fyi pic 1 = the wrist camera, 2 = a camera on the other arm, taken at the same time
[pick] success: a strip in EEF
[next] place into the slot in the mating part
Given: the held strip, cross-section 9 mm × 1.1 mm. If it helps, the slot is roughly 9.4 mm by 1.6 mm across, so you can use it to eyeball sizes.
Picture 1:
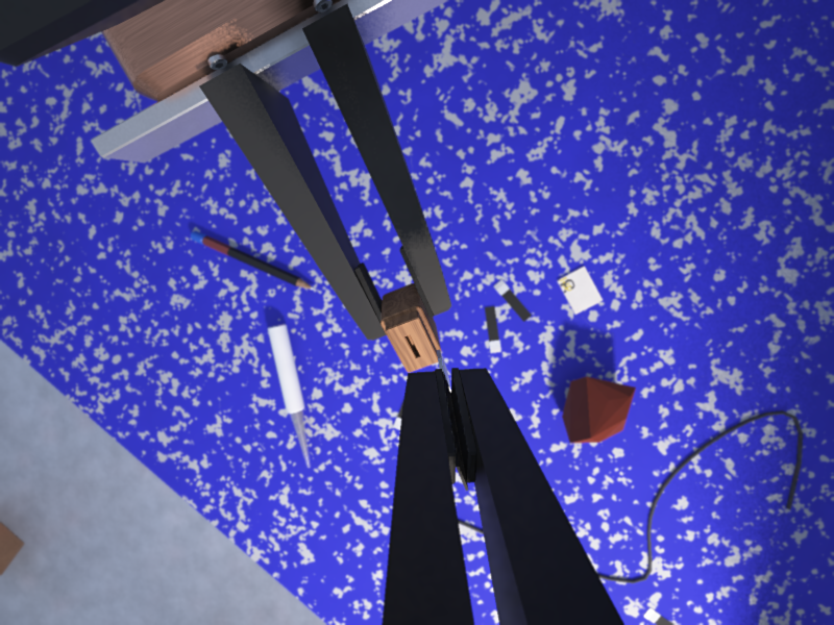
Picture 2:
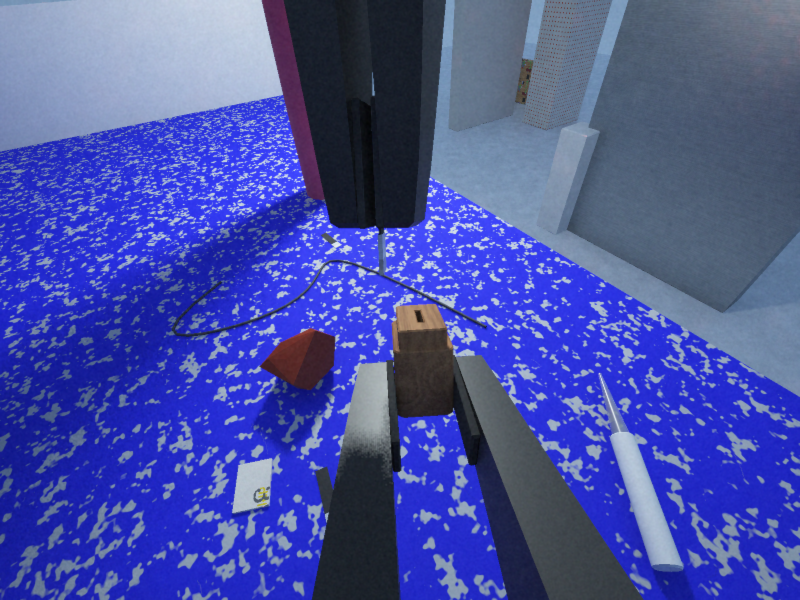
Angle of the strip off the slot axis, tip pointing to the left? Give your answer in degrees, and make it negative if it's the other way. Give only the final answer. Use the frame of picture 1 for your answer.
-1

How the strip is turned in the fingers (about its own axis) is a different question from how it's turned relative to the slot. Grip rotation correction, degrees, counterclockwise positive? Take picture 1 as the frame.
-15°

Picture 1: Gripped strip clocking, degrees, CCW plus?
+15°

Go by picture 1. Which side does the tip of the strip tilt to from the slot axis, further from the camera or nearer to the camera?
Nearer

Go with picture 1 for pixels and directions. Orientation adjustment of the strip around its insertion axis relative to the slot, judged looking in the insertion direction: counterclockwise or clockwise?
counterclockwise

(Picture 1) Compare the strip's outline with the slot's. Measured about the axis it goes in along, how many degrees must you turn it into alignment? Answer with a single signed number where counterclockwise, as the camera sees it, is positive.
+5 degrees

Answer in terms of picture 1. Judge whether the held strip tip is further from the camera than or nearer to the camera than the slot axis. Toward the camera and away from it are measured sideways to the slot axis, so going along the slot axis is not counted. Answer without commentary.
Nearer

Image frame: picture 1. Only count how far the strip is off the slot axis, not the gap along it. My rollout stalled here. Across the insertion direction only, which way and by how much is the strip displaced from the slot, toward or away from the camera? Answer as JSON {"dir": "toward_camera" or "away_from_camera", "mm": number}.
{"dir": "toward_camera", "mm": 2}

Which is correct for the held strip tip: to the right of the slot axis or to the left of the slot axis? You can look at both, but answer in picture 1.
Right

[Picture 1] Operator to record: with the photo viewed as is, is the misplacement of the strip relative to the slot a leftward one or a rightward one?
Rightward
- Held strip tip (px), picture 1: (442, 360)
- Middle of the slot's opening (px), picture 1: (412, 346)
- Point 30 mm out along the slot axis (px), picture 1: (418, 411)
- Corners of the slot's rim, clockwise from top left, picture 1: (405, 337), (409, 335), (420, 356), (415, 357)
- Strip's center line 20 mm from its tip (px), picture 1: (450, 409)
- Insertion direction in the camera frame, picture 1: [-0.06, -0.49, 0.87]
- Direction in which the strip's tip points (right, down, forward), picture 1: [-0.05, -0.52, 0.85]
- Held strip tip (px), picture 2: (383, 271)
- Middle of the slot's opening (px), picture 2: (419, 315)
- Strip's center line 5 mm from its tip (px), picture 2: (382, 252)
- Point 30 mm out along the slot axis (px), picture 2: (415, 201)
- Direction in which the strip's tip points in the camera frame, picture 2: [0.03, 0.96, 0.28]
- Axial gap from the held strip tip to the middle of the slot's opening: 13 mm
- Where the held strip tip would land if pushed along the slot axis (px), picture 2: (386, 317)
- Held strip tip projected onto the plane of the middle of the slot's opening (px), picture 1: (437, 337)
